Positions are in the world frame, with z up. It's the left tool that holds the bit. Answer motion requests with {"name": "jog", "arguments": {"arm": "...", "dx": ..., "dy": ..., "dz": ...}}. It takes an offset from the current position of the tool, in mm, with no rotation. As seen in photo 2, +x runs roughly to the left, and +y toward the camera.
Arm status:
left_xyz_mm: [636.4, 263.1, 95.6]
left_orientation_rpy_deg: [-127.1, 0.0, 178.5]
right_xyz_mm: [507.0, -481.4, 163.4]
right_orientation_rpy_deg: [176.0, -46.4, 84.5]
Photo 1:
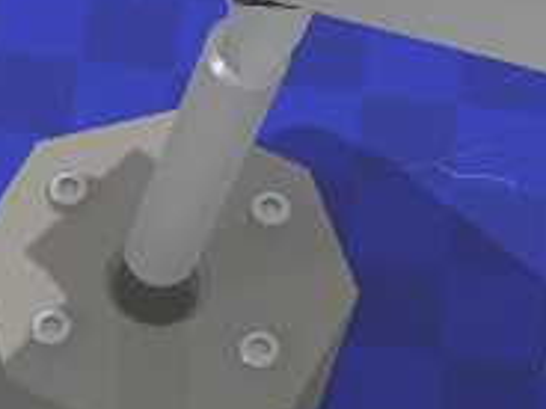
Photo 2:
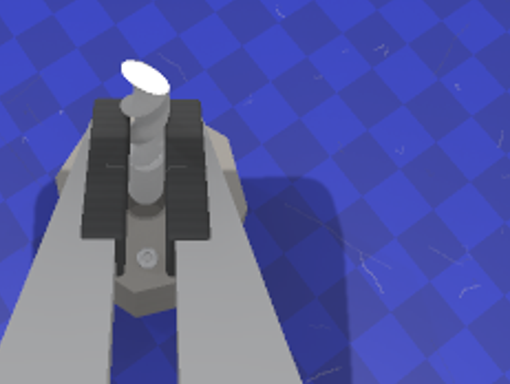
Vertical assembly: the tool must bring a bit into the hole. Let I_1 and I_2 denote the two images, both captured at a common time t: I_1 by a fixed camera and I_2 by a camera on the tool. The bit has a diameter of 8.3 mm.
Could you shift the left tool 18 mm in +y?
{"name": "jog", "arguments": {"arm": "left", "dx": 0.0, "dy": 18.0, "dz": 0.0}}
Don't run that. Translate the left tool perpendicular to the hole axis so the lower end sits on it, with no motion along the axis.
{"name": "jog", "arguments": {"arm": "left", "dx": 0.0, "dy": 0.5, "dz": 0.0}}
